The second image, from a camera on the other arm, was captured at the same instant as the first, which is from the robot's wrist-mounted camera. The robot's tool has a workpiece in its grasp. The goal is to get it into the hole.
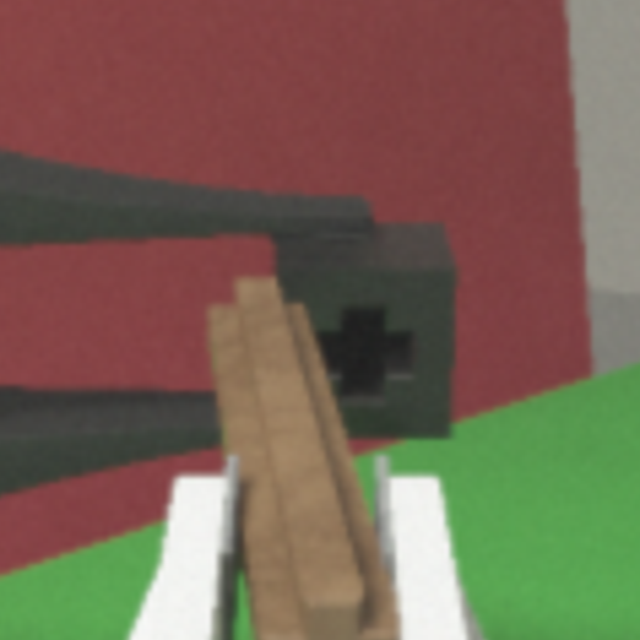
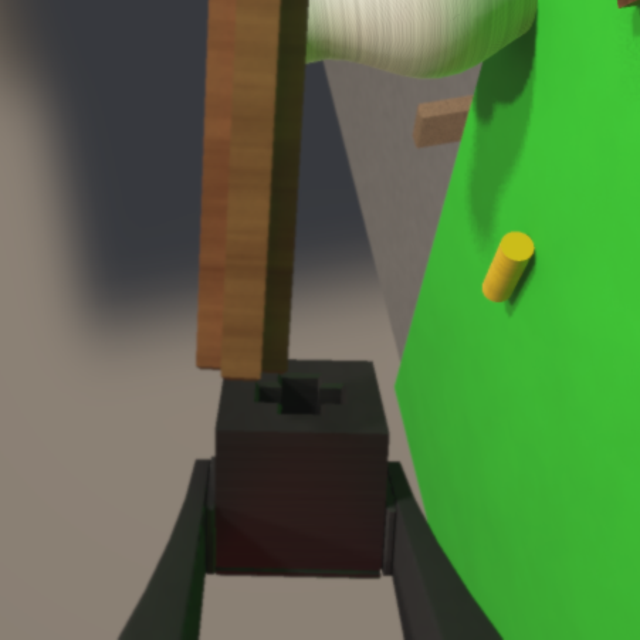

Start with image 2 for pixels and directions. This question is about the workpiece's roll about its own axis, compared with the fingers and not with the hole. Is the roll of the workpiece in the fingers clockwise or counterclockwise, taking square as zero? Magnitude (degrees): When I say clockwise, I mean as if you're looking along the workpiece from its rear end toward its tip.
0°
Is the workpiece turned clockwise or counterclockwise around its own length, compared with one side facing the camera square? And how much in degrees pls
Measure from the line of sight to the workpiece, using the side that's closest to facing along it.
Clockwise, 2°
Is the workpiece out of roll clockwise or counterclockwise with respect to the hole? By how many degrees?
0°
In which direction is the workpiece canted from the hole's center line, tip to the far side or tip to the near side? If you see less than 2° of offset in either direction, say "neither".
Near side
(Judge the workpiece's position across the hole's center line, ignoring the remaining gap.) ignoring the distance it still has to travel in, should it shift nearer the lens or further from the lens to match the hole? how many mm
further from the lens, 15.6 mm
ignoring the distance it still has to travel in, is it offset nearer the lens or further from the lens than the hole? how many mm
nearer the lens, 15.6 mm
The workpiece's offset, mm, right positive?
-9.1 mm
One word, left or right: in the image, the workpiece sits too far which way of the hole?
left
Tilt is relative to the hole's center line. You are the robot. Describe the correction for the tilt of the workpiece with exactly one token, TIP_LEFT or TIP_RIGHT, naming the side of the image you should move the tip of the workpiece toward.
TIP_RIGHT
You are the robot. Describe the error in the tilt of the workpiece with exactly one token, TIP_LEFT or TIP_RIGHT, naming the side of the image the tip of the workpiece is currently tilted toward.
TIP_LEFT
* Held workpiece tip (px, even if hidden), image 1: (255, 321)
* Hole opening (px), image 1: (364, 355)
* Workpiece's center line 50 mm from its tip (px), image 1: (291, 476)
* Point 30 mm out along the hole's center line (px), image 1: (372, 431)
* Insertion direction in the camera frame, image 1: [-0.02, -0.36, 0.93]
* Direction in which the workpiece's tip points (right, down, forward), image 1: [-0.12, -0.39, 0.91]
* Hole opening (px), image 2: (300, 392)
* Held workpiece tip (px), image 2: (242, 366)
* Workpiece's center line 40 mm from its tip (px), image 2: (255, 86)
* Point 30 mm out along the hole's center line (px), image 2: (305, 218)
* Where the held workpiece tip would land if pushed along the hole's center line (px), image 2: (241, 438)
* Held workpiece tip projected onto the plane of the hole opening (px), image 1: (257, 296)
